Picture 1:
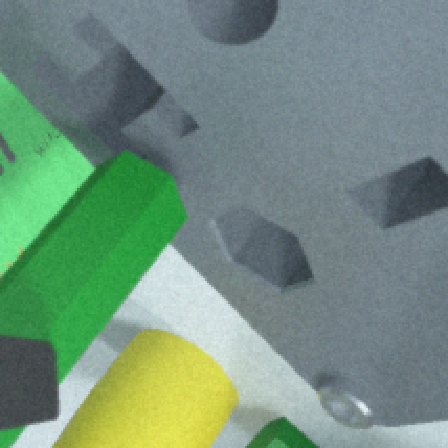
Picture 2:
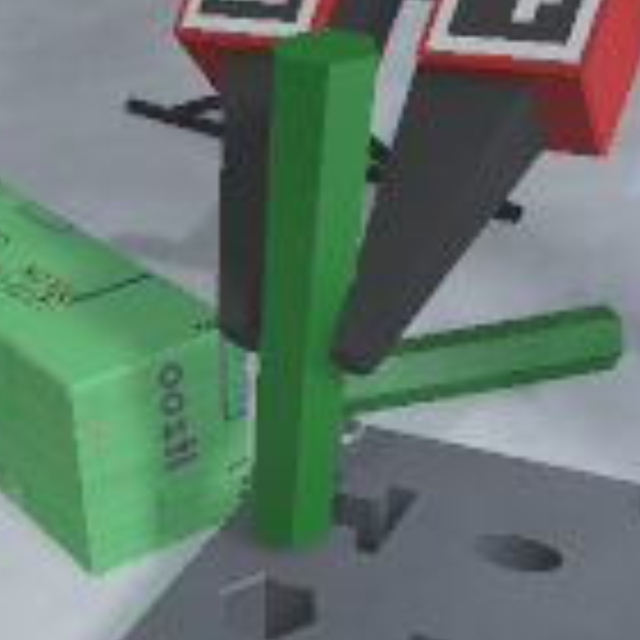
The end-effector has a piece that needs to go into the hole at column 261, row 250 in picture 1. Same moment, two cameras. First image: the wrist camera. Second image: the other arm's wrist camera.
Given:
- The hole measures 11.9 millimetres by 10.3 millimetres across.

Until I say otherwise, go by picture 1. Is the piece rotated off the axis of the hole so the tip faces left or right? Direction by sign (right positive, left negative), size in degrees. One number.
-1
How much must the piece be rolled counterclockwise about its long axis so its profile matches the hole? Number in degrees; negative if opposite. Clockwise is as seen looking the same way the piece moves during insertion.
2
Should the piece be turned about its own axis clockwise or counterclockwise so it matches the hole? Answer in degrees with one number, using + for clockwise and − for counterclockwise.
-2
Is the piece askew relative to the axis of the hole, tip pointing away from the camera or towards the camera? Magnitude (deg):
3° away
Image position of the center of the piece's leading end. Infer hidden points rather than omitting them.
x=143, y=191
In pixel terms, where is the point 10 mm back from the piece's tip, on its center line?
x=87, y=258
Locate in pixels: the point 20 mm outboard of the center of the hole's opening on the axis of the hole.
x=150, y=399
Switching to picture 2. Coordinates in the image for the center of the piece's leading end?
x=289, y=521
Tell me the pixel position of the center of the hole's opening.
x=268, y=605
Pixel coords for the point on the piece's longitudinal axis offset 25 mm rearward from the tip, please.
x=303, y=336
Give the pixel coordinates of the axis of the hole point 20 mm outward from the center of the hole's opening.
x=266, y=459
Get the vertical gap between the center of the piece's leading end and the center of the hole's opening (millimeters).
3
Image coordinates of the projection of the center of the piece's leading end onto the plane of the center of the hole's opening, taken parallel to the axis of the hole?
x=288, y=541
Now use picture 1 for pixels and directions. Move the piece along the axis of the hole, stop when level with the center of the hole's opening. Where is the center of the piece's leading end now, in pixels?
x=160, y=171
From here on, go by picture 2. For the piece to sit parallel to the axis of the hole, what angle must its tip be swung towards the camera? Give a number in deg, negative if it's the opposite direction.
1
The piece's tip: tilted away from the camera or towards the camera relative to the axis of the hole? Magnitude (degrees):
1° away
